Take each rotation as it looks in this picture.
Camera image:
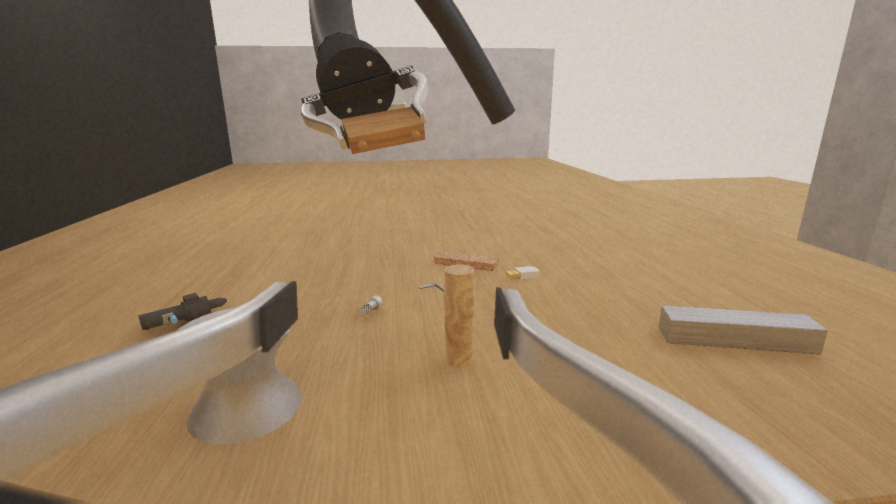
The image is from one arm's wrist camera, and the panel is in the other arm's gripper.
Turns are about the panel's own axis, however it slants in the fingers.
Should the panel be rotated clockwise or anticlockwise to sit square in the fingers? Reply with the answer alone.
anticlockwise
